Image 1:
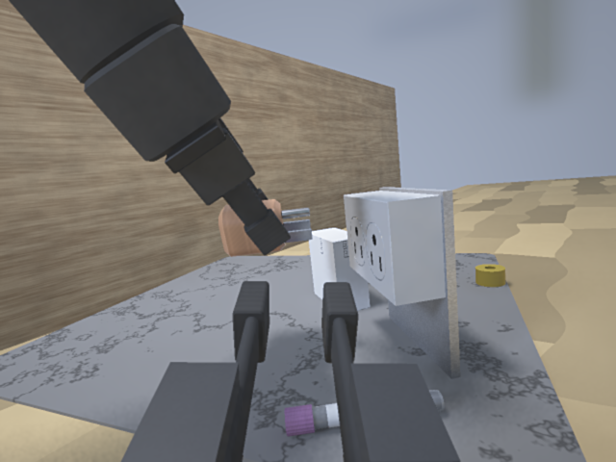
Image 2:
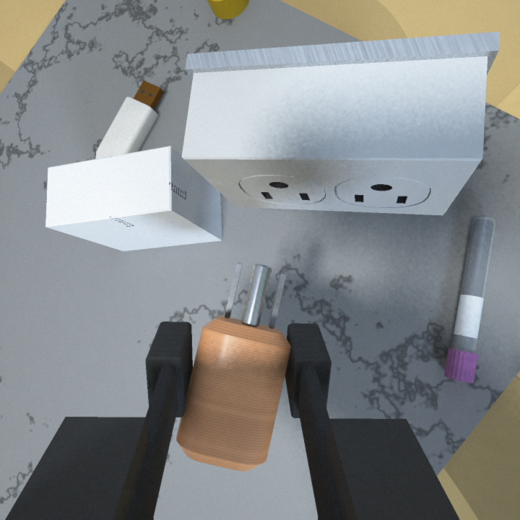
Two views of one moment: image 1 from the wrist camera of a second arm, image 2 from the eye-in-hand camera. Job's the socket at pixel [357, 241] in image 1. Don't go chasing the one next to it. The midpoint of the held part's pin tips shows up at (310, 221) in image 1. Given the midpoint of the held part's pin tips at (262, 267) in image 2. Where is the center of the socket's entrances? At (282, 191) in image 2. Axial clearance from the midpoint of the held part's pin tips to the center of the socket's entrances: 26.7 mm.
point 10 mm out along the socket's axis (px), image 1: (341, 243)
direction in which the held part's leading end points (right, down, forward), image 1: [0.99, -0.12, 0.03]
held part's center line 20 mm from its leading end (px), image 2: (245, 338)
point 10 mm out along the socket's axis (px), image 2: (279, 221)
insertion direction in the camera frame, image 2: [0.11, -0.99, 0.12]
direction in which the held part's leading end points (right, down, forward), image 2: [0.22, -0.97, 0.09]
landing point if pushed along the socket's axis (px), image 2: (272, 173)
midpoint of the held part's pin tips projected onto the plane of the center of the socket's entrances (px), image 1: (355, 215)

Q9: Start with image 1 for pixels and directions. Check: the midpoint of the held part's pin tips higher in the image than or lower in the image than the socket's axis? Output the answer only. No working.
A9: higher

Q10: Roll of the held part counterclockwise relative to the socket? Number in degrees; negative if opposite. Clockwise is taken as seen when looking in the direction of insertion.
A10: -17.1

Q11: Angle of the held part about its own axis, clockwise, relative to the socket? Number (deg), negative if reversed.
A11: 17.1

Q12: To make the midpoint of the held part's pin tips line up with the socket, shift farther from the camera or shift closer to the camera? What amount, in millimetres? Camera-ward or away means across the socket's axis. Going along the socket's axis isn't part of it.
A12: 2.9 mm farther

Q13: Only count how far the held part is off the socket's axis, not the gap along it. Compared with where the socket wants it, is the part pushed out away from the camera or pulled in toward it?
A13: Pulled in

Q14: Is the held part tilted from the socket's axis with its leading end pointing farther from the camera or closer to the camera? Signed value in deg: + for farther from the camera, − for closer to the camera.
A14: -6.6

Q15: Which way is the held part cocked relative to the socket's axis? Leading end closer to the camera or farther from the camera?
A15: closer
